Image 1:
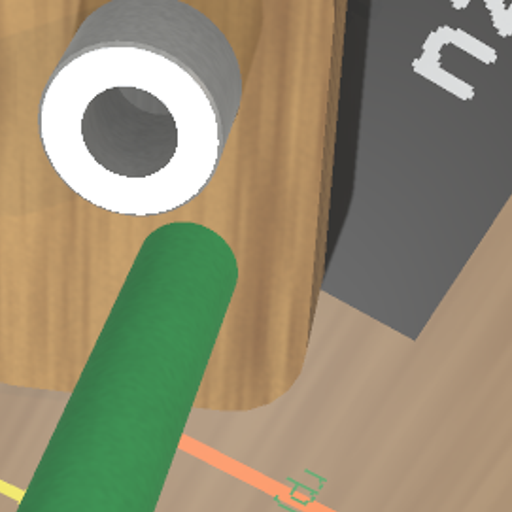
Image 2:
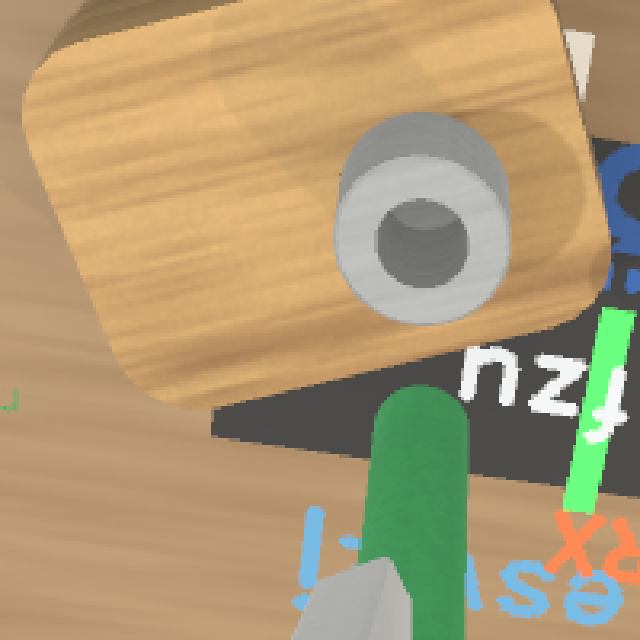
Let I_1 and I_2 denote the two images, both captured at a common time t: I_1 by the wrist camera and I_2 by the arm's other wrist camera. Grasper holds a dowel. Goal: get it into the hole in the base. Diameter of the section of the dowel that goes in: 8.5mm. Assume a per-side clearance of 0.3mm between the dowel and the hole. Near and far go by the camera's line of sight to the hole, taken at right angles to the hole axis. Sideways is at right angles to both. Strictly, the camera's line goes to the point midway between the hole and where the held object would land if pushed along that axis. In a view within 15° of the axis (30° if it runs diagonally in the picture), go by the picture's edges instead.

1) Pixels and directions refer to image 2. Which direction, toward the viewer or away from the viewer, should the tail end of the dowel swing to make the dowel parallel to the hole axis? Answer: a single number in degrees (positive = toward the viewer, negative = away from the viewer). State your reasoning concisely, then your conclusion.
Tip at x=422, y=426
30 mm back along its center line: x=410, y=586
If it were straight, that would be at x=415, y=595
The difference has a component of 8.1 px toward the viewer
At about 11.09 px/mm, that's 8.1 / 11.09 = 0.7 mm
Its tail end leans asin(0.7 / 30) = 1° that way, so its tip points away from the viewer
Answer: -1
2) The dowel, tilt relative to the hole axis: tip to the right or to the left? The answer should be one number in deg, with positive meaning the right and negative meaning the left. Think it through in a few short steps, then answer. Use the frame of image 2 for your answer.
Tip at x=422, y=426
30 mm back along its center line: x=410, y=586
If it were straight, that would be at x=415, y=595
The difference has a component of 4.5 px to the left
At about 12.99 px/mm, that's 4.5 / 12.99 = 0.3 mm
Its tail end leans asin(0.3 / 30) = 1° that way, so its tip points to the right
Answer: 1
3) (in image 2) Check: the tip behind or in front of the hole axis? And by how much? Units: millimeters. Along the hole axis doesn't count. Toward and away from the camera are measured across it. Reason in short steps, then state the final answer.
Image 2: tip at x=422, y=426, hole at x=422, y=244
Image 1: tip at x=189, y=264, hole at x=129, y=132
Let g be the gap along the axis, d the offset away from image 2's camera, and s the offset to the right in image 2
s ≈ 0.8 mm
In image 2 it looks 16.0 mm out along the axis: 0.35 g + 0.94 d - 0.01 s = 16.0
In image 1 it looks 7.7 mm out along the axis: 0.41 g - 0.04 d - 0.91 s = 7.7
Solving: g = 21.4 mm, d = 9.0 mm
Answer: 9.0 mm behind
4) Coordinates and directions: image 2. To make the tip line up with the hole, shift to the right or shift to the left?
Left
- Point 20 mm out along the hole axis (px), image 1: x=87, y=221
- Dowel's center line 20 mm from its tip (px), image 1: x=142, y=377
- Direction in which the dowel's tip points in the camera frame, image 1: [0.05, -0.55, 0.83]
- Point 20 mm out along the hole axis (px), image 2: x=418, y=326
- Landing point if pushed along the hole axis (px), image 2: x=426, y=332
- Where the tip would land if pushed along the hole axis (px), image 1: x=223, y=166
